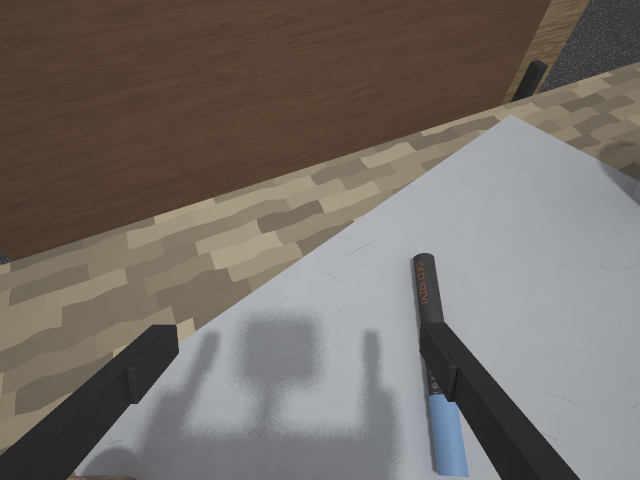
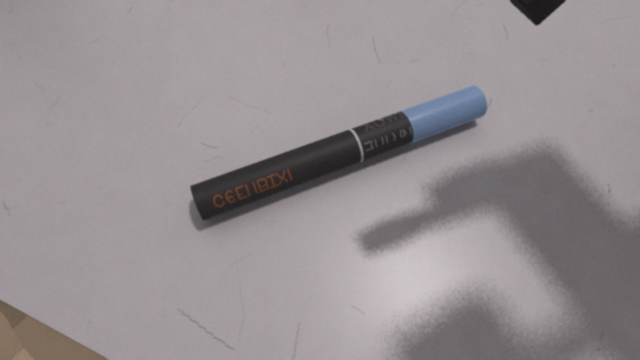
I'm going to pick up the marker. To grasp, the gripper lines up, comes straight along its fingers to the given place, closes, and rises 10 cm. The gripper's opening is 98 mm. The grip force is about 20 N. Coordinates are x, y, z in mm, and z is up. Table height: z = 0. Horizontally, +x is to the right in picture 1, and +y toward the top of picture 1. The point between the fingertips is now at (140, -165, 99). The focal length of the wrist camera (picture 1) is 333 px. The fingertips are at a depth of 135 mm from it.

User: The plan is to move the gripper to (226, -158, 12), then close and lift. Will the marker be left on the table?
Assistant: No.

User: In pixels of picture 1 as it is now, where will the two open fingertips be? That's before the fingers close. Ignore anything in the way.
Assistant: (366, 372) and (521, 371)

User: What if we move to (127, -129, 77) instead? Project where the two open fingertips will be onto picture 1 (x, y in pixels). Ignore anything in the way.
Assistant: (184, 284) and (372, 283)

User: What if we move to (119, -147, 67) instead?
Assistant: (168, 325) and (357, 323)

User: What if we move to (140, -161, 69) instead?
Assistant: (202, 352) and (403, 350)

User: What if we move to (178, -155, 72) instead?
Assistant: (280, 337) and (481, 335)

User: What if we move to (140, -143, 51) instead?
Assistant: (218, 329) and (392, 327)

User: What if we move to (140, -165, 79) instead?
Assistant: (193, 352) and (409, 350)

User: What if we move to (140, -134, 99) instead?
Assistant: (194, 273) and (408, 271)

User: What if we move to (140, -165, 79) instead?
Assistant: (194, 353) and (409, 351)
